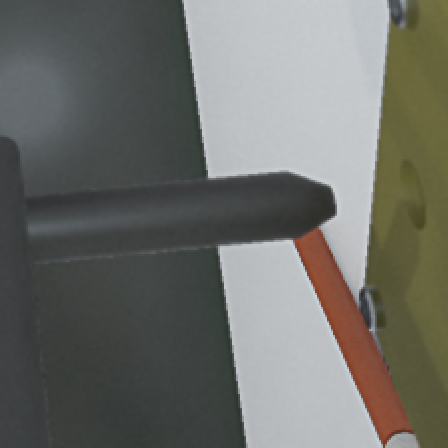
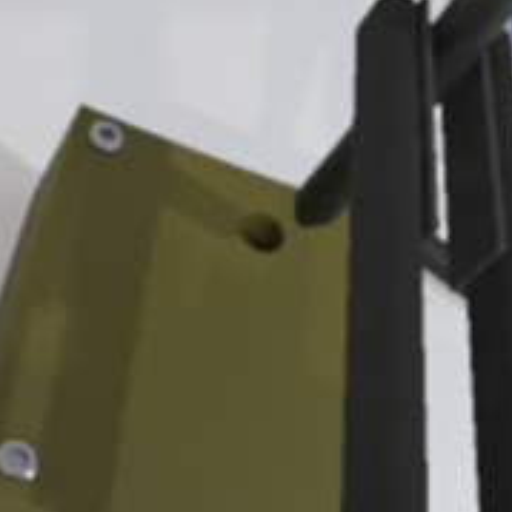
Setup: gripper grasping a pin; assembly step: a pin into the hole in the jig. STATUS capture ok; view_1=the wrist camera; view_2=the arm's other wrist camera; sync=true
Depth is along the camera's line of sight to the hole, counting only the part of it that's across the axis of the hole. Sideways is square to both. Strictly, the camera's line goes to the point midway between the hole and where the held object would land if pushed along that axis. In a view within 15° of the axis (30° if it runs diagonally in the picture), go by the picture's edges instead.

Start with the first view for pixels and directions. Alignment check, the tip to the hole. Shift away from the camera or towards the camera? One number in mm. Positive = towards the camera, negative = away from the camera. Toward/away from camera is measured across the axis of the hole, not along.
-3.9

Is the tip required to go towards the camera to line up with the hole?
no

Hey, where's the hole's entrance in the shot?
(413, 194)

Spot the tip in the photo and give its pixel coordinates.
(332, 201)

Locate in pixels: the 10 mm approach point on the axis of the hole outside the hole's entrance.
(328, 201)

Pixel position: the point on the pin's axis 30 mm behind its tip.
(76, 225)

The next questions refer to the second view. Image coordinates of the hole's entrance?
(261, 231)

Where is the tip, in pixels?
(304, 219)

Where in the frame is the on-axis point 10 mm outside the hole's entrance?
(287, 202)

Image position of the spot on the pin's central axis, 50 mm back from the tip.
(468, 23)

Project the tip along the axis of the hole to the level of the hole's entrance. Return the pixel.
(276, 249)

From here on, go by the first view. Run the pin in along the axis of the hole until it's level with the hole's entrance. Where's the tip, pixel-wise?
(423, 193)
